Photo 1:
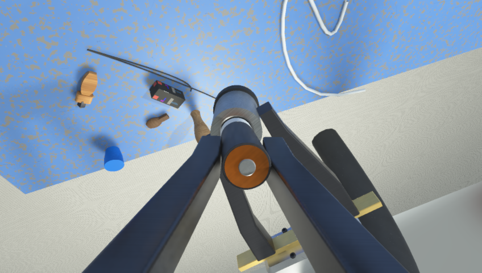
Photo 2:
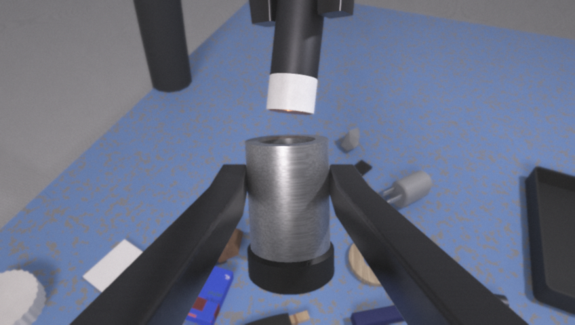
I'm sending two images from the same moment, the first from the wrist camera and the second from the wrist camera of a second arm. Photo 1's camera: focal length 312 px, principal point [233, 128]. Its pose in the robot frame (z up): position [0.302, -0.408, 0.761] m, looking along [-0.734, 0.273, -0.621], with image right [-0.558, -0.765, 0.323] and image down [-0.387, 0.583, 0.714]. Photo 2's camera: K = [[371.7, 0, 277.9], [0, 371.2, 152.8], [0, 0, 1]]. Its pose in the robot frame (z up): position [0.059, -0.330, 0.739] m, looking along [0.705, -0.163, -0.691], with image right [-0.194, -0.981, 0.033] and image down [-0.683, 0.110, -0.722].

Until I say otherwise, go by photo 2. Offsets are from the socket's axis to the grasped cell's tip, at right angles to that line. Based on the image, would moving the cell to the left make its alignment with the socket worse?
No

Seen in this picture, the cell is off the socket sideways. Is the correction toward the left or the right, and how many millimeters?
Toward the left, 1.6 mm

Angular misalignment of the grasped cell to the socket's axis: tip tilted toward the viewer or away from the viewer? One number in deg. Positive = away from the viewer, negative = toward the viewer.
-8

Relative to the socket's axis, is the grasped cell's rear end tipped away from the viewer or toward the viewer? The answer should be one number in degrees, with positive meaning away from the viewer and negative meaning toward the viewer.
+8

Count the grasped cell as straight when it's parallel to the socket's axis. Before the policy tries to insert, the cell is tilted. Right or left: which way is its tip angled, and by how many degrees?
Left, 8 degrees

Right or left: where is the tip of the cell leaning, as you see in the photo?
left

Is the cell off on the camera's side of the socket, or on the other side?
the other side

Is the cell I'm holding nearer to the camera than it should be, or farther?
It's farther than it should be.
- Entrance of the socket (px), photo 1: [236, 132]
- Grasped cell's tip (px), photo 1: [236, 133]
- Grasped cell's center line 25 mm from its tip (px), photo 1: [239, 143]
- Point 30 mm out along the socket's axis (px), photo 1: [236, 153]
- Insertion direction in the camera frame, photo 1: [0.01, -0.35, 0.94]
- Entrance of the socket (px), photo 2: [286, 139]
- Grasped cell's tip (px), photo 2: [289, 112]
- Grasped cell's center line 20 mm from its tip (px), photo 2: [295, 60]
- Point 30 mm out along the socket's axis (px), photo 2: [283, 58]
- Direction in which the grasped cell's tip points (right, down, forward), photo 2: [-0.11, 0.99, 0.04]
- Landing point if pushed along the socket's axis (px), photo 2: [290, 138]
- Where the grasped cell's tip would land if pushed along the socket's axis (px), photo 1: [236, 127]
